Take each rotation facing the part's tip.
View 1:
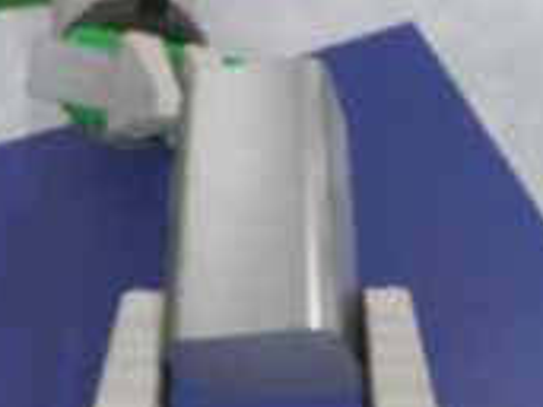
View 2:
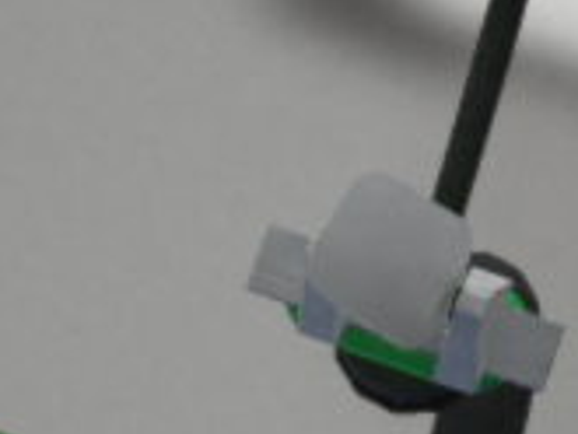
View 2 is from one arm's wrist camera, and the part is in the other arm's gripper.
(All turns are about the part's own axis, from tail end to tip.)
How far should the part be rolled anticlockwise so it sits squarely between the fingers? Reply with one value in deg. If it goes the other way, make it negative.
12
